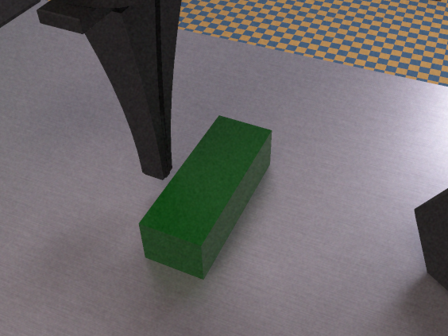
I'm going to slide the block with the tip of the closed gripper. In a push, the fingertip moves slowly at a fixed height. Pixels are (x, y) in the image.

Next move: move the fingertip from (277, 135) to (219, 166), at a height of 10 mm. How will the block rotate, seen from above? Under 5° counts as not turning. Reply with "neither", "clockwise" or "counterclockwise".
counterclockwise
